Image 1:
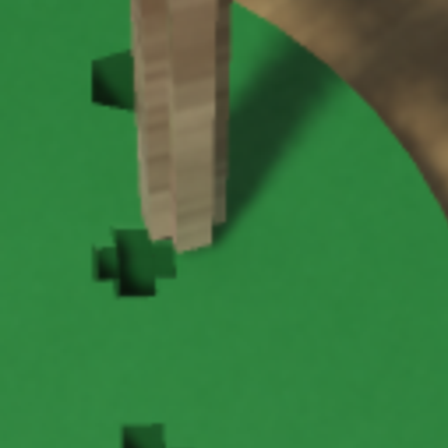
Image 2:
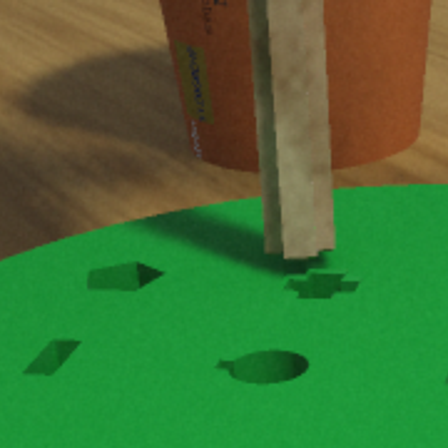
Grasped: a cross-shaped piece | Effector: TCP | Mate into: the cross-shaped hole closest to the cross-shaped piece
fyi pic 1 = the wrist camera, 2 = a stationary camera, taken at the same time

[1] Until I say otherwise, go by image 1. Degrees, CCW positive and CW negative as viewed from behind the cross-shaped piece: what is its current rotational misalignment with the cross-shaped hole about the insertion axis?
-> 14°
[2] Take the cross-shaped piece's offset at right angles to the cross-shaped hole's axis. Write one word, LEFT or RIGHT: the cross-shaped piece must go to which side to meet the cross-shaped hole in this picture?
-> LEFT
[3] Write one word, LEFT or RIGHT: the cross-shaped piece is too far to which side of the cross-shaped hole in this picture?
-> RIGHT
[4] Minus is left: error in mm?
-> 5.3 mm
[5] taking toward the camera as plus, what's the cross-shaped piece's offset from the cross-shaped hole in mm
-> -3.6 mm
